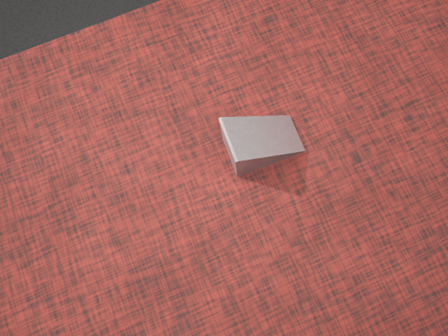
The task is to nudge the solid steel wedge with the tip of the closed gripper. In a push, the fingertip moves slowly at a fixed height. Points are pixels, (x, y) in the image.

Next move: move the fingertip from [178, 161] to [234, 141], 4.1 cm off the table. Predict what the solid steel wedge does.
It slides along with almost no turn.
